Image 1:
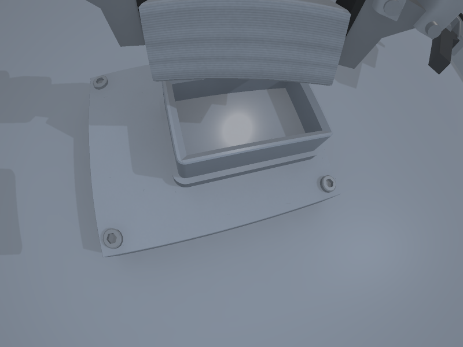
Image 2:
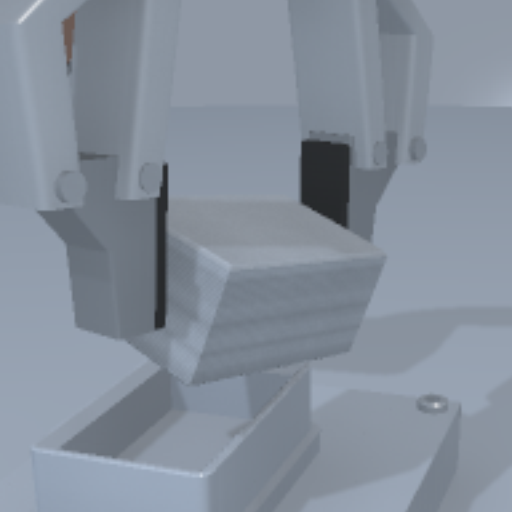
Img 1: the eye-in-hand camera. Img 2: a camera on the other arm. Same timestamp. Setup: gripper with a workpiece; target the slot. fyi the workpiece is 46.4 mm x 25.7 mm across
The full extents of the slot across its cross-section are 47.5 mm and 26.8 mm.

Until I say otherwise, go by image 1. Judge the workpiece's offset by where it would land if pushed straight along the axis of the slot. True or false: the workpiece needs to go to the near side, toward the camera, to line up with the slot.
True

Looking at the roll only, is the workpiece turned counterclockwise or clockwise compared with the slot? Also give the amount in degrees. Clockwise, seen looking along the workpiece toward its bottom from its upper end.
18.5° clockwise

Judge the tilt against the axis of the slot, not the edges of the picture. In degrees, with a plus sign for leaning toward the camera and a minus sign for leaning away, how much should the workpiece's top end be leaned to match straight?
+16.4°

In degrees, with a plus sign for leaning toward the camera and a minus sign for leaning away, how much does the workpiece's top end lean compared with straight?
-16.4°

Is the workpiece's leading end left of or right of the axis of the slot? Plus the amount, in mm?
7 mm left

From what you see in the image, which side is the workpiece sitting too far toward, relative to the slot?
The left
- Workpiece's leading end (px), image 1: (242, 59)
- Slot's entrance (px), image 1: (251, 101)
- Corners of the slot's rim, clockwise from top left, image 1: (171, 80), (296, 69), (325, 127), (186, 152)
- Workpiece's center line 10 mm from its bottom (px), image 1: (243, 28)
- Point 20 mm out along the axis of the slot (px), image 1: (269, 58)
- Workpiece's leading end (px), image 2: (222, 334)
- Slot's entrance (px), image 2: (180, 401)
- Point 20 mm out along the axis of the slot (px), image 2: (174, 294)
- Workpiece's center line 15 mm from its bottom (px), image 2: (249, 257)
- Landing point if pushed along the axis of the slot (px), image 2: (225, 399)
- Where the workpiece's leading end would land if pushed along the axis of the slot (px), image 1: (235, 85)
